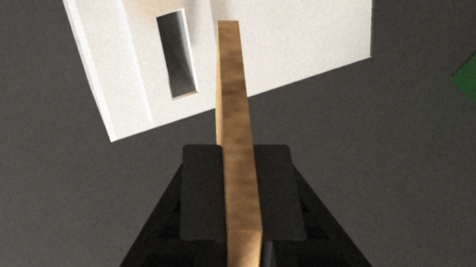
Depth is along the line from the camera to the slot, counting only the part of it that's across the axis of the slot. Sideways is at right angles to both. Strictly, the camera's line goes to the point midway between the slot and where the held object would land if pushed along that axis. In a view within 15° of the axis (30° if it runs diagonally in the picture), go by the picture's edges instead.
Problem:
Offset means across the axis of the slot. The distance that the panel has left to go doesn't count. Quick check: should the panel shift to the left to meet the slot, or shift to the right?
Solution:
It should shift to the left.
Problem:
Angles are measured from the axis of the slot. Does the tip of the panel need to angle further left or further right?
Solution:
Further left
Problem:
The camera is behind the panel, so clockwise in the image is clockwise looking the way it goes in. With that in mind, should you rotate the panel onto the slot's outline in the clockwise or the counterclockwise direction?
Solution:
Rotate it in the counterclockwise direction.
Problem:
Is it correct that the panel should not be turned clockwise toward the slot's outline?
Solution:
Yes
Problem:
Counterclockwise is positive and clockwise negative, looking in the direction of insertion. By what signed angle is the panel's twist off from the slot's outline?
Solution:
-10°
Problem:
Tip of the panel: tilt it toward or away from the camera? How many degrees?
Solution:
Toward, 12°
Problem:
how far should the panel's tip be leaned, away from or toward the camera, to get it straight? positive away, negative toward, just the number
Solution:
-12°
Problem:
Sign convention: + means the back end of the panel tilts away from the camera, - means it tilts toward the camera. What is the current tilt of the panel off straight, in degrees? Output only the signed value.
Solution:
-12
